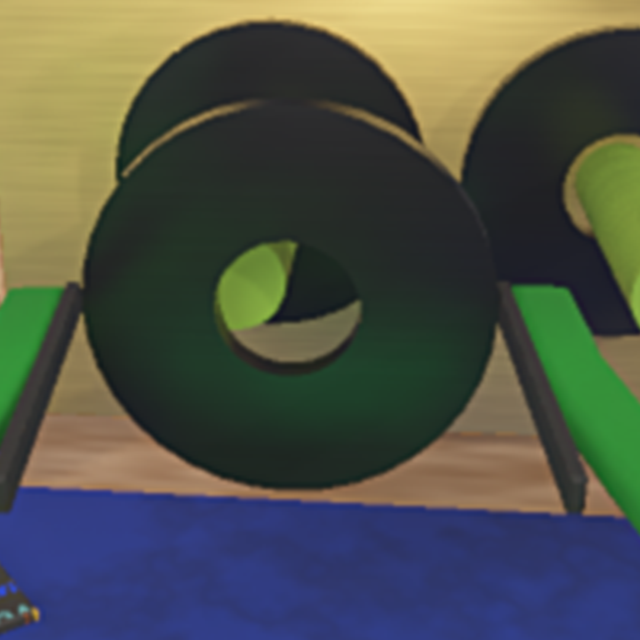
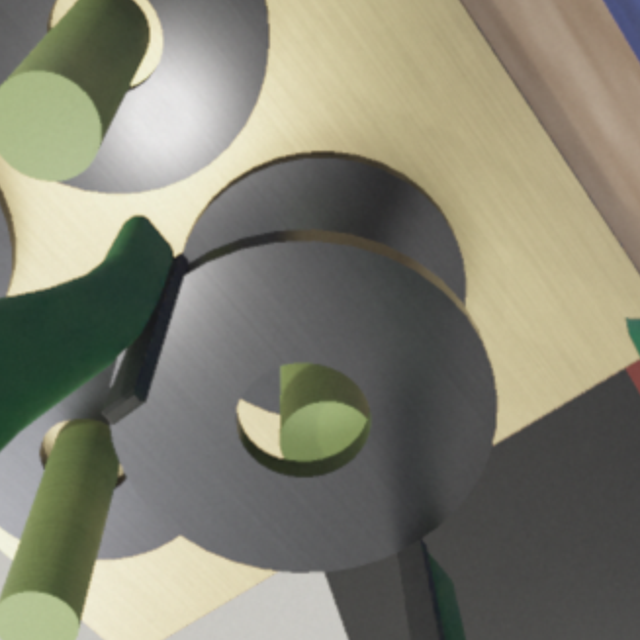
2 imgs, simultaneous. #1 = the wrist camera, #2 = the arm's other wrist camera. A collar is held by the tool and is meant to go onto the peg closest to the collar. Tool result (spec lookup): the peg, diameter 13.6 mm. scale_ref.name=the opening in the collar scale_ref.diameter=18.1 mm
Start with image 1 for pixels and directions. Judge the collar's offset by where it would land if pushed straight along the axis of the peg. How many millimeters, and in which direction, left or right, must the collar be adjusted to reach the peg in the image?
8 mm, left
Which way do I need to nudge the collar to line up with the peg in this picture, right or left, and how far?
Left, 8 mm
